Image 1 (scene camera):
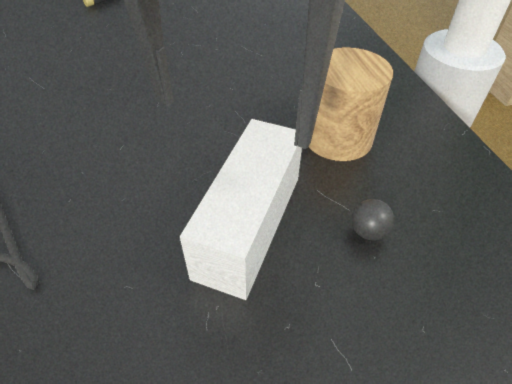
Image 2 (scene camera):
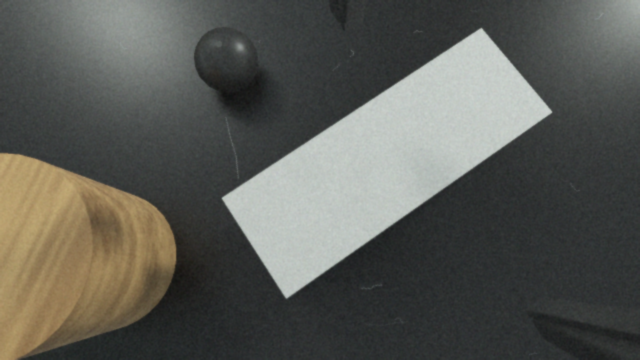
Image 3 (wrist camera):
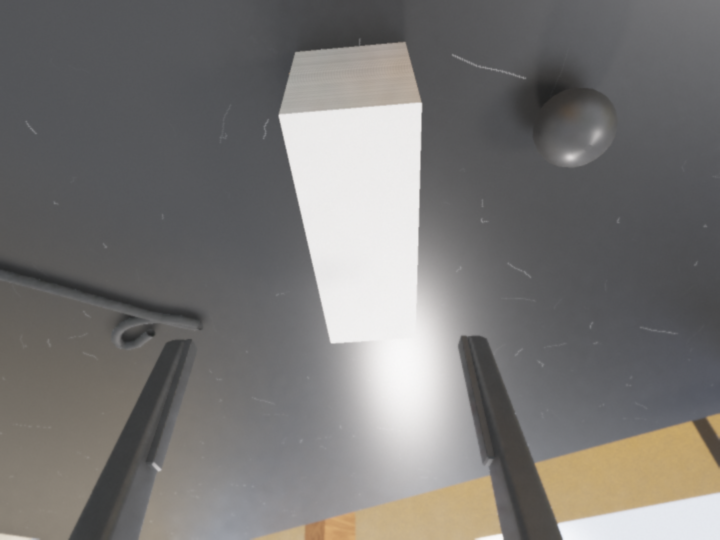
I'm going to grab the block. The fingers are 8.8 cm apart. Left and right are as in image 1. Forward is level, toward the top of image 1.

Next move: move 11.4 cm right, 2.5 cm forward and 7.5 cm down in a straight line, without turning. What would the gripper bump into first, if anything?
The block
